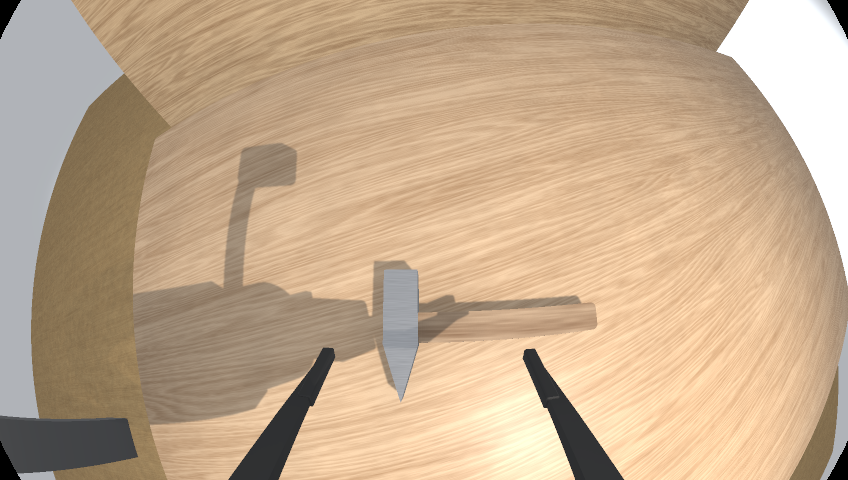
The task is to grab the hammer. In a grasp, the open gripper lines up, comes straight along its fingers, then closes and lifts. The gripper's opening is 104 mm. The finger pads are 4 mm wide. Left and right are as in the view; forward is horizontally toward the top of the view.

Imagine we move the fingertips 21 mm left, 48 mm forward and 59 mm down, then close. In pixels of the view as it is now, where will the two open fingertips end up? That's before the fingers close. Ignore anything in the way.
(336, 288) and (469, 290)

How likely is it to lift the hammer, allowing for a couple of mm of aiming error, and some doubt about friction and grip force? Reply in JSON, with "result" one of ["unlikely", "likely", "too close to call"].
{"result": "too close to call"}
